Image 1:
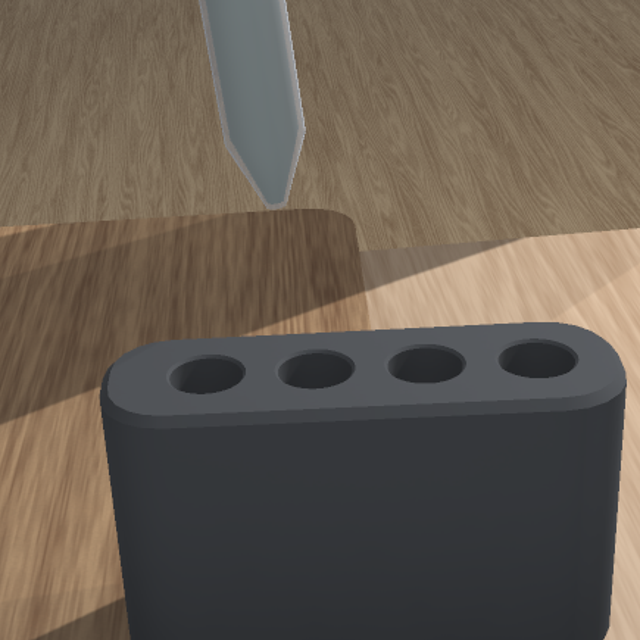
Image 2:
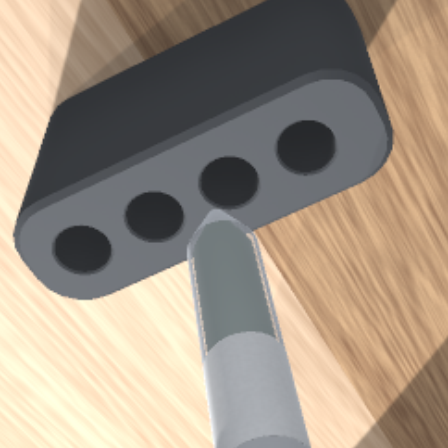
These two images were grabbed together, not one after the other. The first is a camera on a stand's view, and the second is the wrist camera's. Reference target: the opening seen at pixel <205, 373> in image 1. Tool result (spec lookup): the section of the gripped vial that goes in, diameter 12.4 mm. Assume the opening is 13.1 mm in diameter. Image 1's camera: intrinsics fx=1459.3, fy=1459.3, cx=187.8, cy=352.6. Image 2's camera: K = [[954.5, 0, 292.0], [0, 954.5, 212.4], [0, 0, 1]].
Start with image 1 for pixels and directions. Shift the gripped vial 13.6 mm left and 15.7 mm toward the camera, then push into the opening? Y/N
No. That move goes the wrong way. Tilt the gripped vial's tail end 6 degrees right and 3 degrees toward the camera, pivoting on its tip. Shift the gripped vial 13.6 mm left and 15.7 mm away from the camera. Then push it straight in.
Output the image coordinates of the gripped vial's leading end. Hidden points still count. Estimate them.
(276, 205)
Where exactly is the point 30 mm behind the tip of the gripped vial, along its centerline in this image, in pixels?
(244, 15)
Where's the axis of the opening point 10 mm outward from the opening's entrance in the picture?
(201, 323)
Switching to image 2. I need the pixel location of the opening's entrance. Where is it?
(307, 147)
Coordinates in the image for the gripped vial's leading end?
(216, 216)
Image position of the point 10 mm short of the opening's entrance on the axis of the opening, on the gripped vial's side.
(310, 170)
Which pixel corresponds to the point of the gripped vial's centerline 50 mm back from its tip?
(254, 407)
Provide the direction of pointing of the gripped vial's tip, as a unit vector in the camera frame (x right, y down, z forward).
[-0.17, -0.53, 0.83]
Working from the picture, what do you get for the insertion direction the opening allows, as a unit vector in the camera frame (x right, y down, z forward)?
[-0.06, -0.54, 0.84]
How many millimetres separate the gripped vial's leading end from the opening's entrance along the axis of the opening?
37.7 mm
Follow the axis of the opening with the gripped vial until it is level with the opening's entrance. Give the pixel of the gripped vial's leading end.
(216, 121)
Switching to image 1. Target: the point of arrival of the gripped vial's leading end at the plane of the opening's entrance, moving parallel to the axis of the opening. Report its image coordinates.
(288, 413)
